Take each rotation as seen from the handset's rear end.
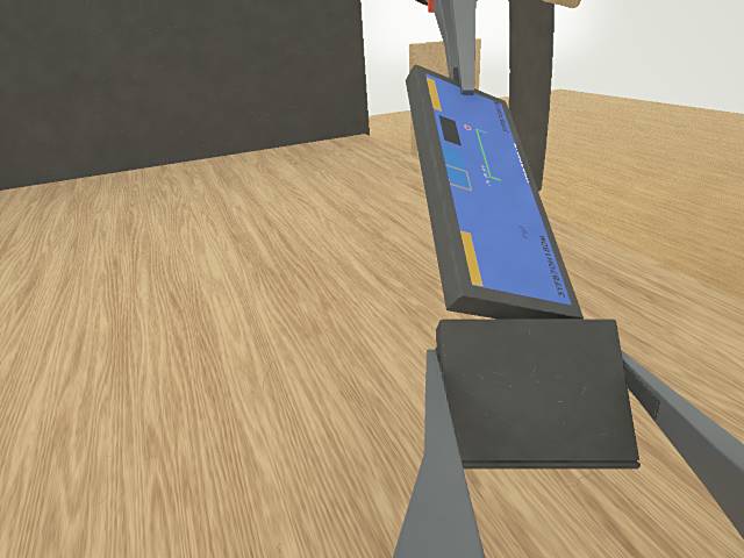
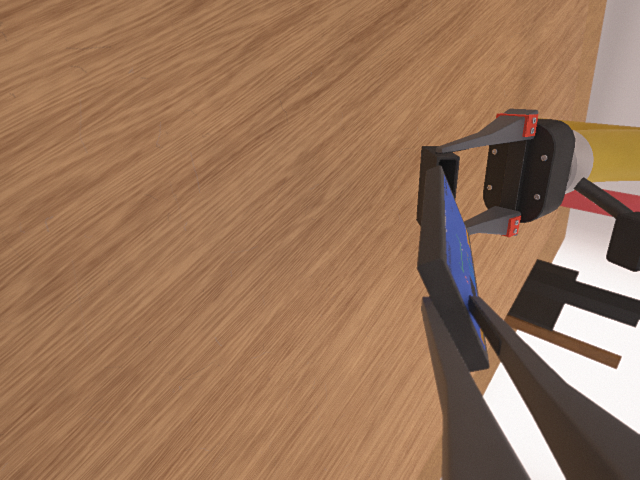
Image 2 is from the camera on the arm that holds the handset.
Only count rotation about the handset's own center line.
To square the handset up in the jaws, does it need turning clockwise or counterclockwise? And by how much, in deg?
27 degrees clockwise
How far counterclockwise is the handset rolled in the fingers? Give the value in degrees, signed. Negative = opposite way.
27
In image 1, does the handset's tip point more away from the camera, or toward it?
toward
